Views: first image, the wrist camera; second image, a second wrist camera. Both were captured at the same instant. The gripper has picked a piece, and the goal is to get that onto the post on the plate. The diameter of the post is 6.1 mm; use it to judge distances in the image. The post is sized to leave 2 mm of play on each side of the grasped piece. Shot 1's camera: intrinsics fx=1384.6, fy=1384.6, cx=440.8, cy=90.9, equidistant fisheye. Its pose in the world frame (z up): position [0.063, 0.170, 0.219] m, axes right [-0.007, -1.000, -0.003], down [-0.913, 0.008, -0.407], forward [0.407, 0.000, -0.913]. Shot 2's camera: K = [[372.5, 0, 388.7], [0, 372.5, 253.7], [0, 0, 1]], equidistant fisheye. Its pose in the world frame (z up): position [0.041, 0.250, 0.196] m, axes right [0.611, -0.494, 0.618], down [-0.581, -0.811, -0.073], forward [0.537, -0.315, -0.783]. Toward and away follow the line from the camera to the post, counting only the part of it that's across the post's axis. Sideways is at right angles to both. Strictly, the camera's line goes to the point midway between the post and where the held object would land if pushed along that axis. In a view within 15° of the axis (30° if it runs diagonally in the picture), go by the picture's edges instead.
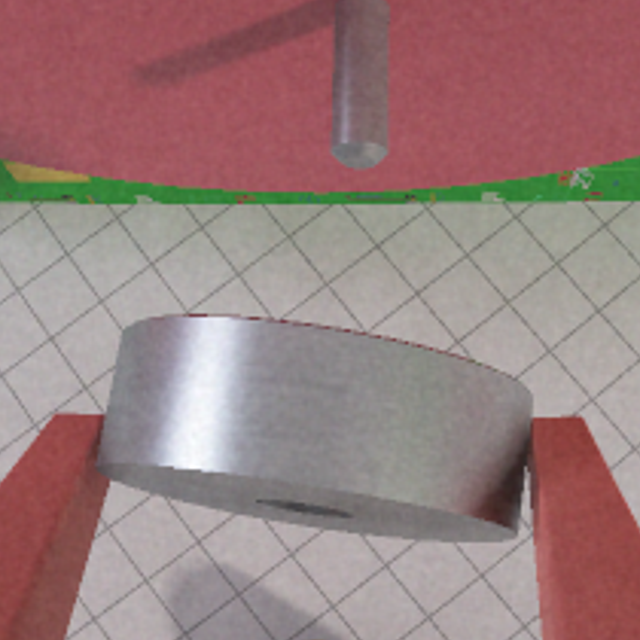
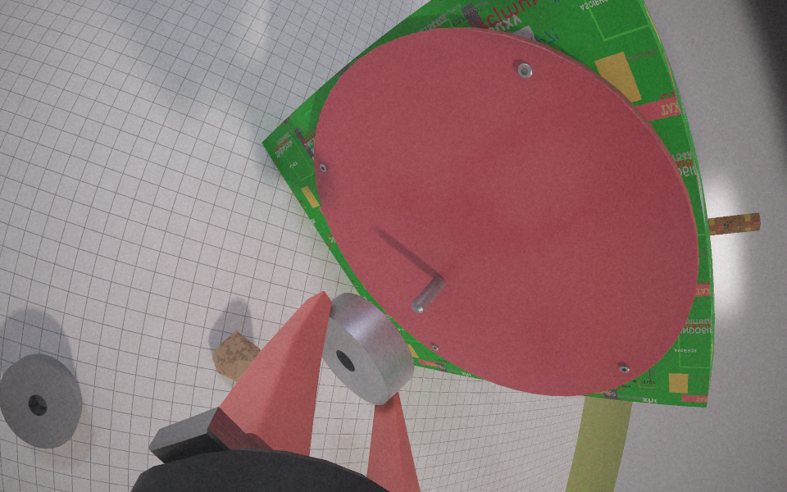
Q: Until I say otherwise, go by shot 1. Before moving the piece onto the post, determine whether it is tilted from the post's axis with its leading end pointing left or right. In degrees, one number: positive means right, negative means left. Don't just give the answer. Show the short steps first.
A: Leading end at (326, 372)
10 mm back along its center line: (312, 466)
If it were straight, that would be at (325, 467)
The difference has a component of 13.4 px left
At about 9.79 px/mm, that's 13.4 / 9.79 = 1.4 mm
Its tail end leans asin(1.4 / 10) = 8° that way, so its leading end points right
Final answer: +8

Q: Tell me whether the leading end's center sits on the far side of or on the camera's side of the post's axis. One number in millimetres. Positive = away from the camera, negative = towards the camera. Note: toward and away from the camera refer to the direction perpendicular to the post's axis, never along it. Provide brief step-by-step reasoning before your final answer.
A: Shot 1: leading end at (326, 372), post at (359, 162)
Shot 2: leading end at (372, 339), post at (415, 309)
Let g be the gap along the axis, d the offset away from shot 1's camera, and s the offset to the right in shot 1
s ≈ -3.0 mm
In shot 1 it looks 22.0 mm out along the axis: 0.93 g + 0.36 d = 22.0
In shot 2 it looks -4.9 mm across the axis (right is positive): -0.59 d + 0.8 s = -4.9
Solving: g = 22.0 mm, d = 4.2 mm
Final answer: +4.2

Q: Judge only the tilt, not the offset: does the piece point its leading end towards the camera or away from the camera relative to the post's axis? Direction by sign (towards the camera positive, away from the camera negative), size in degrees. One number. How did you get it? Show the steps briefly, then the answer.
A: Leading end at (326, 372)
10 mm back along its center line: (312, 466)
If it were straight, that would be at (325, 467)
The difference has a component of 0.2 px away from the camera
At about 1.43 px/mm, that's 0.2 / 1.43 = 0.1 mm
Its tail end leans asin(0.1 / 10) = 1° that way, so its leading end points towards the camera
Final answer: +1
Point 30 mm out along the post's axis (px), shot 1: (355, 442)
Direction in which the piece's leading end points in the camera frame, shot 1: [0.13, -0.91, 0.40]
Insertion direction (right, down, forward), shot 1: [-0.01, -0.91, 0.41]
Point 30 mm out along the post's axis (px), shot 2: (369, 361)
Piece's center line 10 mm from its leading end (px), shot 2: (353, 354)
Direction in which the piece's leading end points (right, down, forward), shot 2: [0.68, -0.46, 0.57]
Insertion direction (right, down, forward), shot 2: [0.61, -0.58, 0.54]
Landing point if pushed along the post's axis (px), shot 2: (405, 303)
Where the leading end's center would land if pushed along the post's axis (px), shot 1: (330, 175)
